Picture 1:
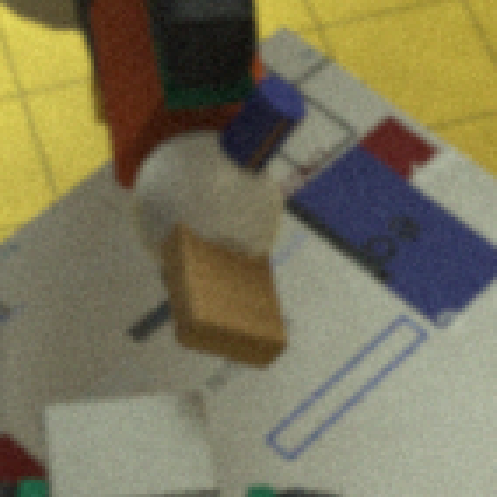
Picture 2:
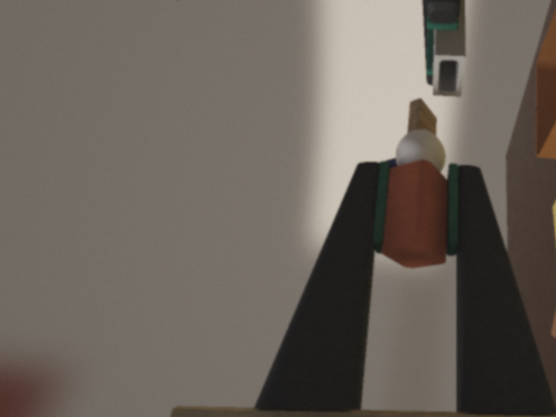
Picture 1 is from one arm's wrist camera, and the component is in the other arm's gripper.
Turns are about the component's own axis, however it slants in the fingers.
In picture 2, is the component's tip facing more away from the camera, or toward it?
Away
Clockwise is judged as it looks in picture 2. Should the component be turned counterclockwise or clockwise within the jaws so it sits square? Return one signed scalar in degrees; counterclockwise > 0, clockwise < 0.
-30
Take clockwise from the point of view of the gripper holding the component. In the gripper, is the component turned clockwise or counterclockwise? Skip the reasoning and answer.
Counterclockwise
